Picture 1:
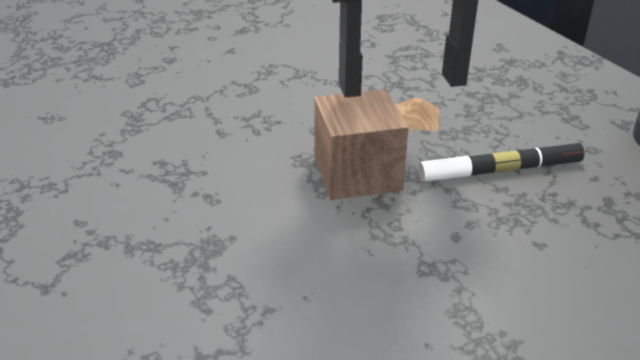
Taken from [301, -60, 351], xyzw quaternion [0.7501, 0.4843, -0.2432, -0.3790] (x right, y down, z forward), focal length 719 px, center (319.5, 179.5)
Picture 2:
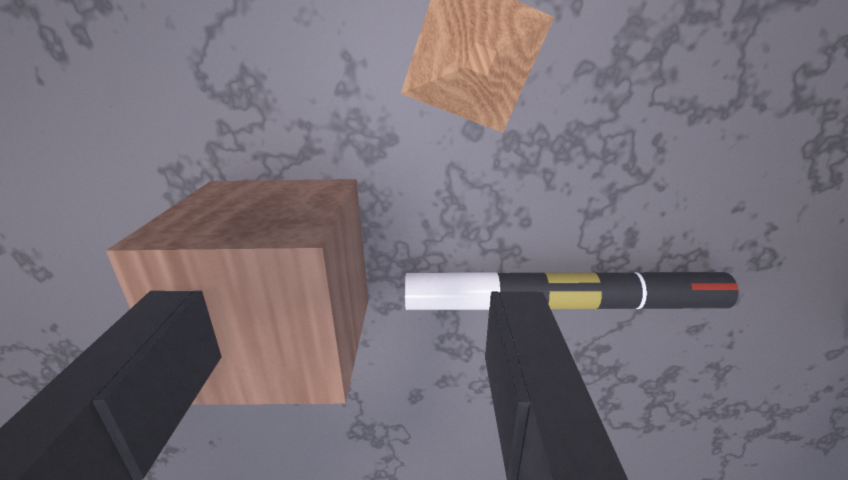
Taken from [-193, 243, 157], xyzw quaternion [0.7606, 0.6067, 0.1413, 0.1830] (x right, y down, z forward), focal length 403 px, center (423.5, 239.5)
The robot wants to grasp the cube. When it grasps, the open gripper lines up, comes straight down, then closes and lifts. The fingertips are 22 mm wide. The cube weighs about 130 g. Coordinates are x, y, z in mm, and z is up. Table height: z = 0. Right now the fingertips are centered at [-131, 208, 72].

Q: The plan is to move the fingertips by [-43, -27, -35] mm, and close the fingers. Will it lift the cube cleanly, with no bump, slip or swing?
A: No.

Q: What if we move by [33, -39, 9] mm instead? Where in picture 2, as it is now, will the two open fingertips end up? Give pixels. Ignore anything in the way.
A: [127, 455] and [376, 456]

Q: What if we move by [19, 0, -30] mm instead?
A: [277, 311] and [484, 312]

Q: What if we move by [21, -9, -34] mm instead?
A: [260, 314] and [458, 315]

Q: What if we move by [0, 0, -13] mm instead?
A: [234, 295] and [481, 296]
